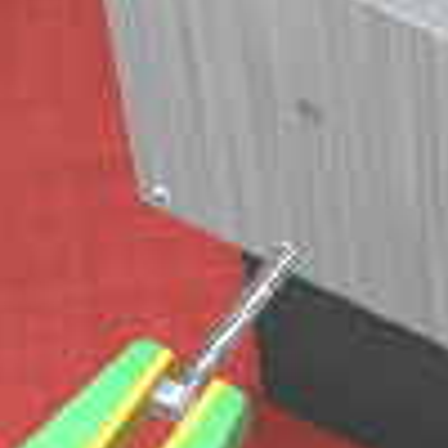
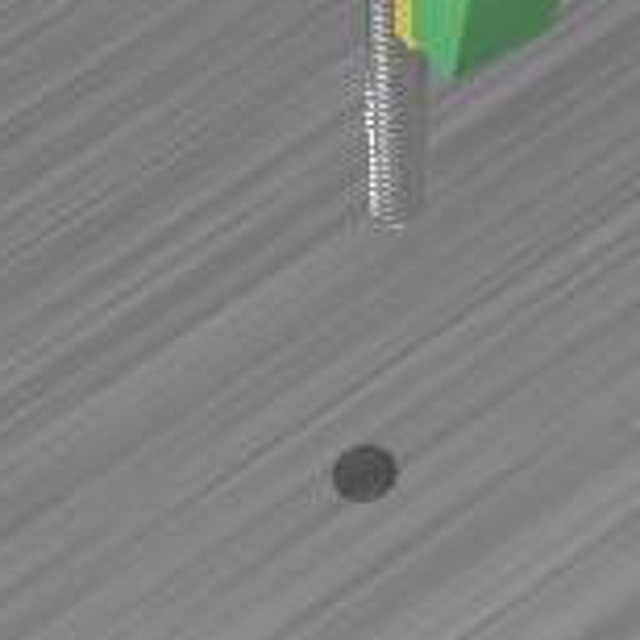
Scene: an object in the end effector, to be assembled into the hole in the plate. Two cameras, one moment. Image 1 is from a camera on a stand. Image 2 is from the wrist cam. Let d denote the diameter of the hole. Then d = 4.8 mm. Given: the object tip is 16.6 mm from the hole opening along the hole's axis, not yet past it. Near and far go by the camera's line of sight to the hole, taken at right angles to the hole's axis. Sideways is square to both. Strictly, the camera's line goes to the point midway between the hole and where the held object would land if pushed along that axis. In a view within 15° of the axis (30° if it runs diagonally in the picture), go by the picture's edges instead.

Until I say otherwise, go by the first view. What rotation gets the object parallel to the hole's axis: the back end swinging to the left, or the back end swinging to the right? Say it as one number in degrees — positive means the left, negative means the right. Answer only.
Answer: -0.1
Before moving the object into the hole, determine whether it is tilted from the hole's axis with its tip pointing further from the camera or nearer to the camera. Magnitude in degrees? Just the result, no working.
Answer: 7.3 degrees nearer
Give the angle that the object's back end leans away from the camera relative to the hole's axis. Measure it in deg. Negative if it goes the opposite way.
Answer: 7.3
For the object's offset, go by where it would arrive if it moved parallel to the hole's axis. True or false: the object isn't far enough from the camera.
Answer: False
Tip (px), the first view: [290, 250]
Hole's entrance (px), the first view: [308, 112]
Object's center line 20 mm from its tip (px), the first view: [213, 353]
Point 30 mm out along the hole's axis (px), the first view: [198, 256]
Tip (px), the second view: [398, 207]
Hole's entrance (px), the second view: [365, 473]
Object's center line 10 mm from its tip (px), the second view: [398, 116]
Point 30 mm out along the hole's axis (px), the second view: [297, 239]
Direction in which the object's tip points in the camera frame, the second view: [0.00, 0.52, 0.85]
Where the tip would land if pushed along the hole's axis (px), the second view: [427, 336]
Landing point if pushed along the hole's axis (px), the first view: [349, 171]
